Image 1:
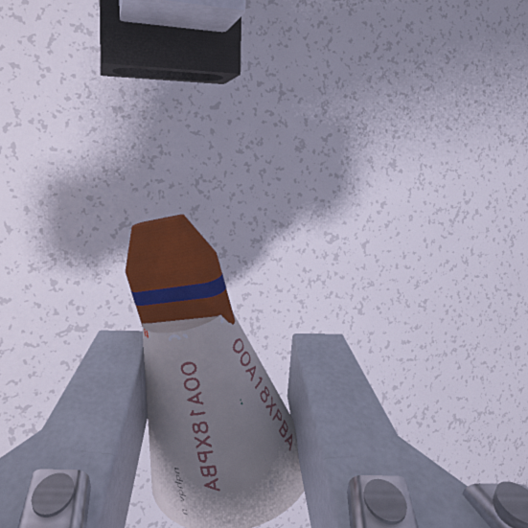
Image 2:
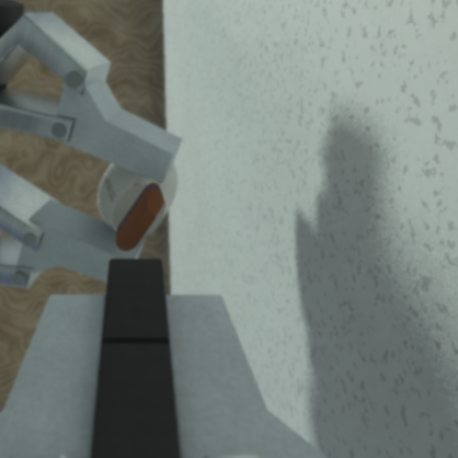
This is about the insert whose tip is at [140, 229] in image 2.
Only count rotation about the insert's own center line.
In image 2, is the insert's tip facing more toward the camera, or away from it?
toward

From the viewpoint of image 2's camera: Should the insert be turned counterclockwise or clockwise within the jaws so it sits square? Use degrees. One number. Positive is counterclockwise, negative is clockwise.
16

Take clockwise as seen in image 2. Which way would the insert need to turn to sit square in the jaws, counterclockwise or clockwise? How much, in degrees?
16° counterclockwise

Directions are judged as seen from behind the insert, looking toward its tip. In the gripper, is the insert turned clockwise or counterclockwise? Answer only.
counterclockwise
